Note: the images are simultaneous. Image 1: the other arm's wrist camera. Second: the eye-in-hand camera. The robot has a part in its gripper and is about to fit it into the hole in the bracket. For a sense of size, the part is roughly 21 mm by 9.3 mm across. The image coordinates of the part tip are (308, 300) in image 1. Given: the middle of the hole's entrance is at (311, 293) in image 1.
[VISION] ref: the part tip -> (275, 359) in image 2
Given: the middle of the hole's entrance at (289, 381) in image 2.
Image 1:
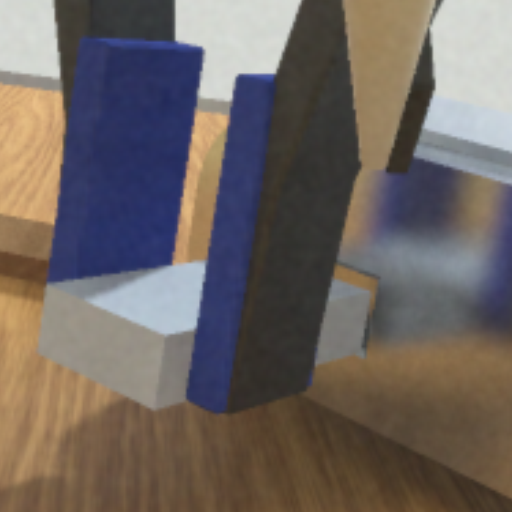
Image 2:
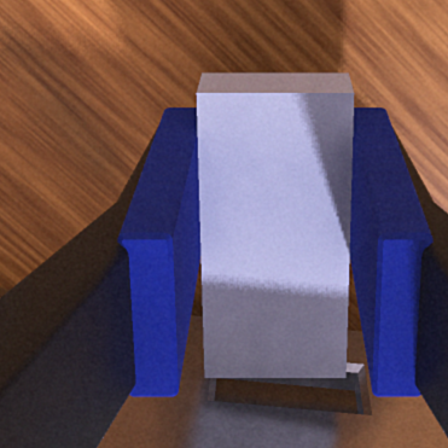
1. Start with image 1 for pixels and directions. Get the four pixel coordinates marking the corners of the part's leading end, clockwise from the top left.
(259, 252), (371, 291), (360, 352), (250, 309)
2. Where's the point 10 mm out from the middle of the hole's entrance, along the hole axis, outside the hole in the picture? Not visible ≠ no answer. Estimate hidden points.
(267, 299)
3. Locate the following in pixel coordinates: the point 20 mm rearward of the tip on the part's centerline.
(223, 318)
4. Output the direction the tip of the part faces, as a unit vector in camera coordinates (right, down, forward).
[0.64, -0.02, 0.77]
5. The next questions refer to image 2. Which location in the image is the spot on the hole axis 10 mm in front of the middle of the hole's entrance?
(296, 325)
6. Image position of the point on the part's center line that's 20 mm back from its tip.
(275, 242)
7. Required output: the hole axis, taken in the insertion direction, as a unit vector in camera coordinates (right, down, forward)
[-0.11, 0.95, 0.30]
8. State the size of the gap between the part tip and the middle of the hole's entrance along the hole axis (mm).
4
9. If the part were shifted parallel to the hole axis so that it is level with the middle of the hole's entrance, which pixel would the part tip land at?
(272, 379)
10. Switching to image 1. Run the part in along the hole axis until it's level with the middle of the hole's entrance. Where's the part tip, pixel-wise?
(324, 298)
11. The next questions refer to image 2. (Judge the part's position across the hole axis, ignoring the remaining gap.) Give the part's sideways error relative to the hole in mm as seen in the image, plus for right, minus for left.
-3 mm
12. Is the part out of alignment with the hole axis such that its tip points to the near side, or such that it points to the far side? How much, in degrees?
1° to the far side
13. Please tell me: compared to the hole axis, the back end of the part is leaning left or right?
Left
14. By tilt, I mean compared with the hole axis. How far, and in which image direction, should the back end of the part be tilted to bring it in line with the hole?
6° to the right
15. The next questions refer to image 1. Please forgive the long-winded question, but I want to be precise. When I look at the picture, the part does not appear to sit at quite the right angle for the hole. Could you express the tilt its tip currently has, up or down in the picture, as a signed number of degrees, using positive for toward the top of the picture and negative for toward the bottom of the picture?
+2°
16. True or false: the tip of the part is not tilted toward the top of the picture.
False
